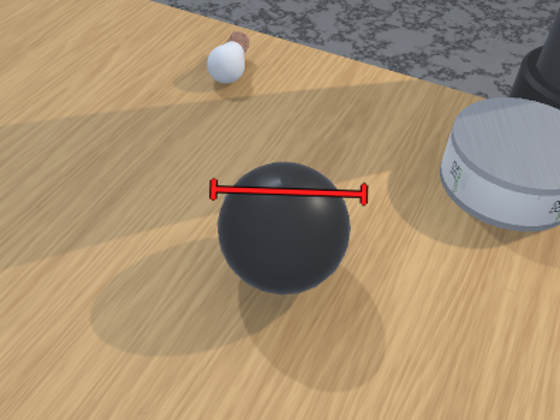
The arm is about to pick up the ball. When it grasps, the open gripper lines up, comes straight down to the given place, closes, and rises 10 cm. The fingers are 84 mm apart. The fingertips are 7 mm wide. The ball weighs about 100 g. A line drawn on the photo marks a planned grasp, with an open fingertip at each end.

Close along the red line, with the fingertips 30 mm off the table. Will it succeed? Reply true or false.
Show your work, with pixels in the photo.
Open fingertips: (213, 189) and (364, 194)
Way in: clear.
The fingers overlap it by 25 mm from their tips.
They meet a corner or a slope.
That's too steep for friction to hold.
Answer: false
